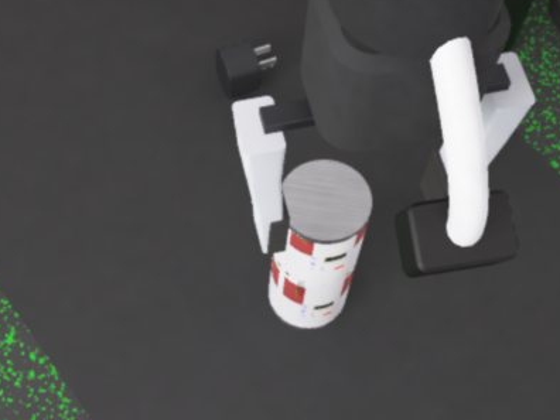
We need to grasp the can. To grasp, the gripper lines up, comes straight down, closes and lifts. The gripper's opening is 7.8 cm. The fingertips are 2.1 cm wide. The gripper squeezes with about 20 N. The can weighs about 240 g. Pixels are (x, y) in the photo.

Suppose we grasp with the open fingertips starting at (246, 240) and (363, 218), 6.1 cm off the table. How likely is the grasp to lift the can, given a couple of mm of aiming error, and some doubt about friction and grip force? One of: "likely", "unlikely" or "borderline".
likely
